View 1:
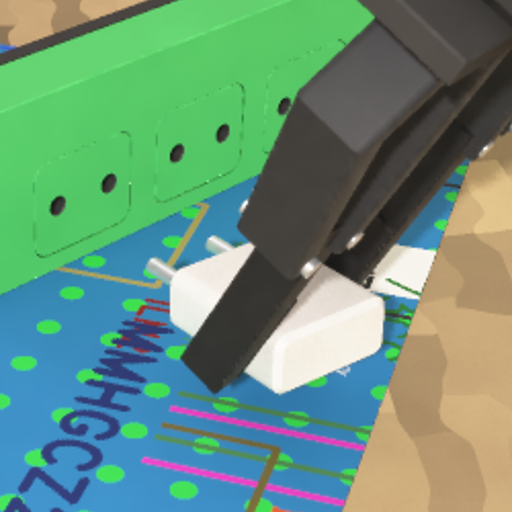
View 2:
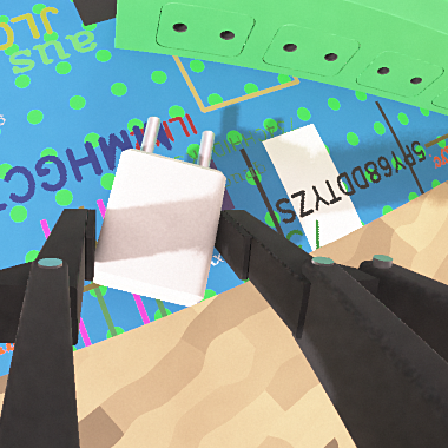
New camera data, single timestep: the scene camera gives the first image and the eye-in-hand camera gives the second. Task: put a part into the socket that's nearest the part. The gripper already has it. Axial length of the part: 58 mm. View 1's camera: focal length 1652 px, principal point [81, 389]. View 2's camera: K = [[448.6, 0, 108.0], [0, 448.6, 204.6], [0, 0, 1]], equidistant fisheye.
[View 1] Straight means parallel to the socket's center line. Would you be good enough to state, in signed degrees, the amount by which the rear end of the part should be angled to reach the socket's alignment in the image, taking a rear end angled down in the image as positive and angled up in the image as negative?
-3°
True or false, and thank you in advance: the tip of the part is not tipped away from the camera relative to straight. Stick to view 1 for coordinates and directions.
False
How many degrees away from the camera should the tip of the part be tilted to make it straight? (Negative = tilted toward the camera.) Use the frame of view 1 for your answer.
-7°
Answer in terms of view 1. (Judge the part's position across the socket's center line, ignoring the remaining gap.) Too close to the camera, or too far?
Too close.
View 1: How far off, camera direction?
7.8 mm too close to the camera.
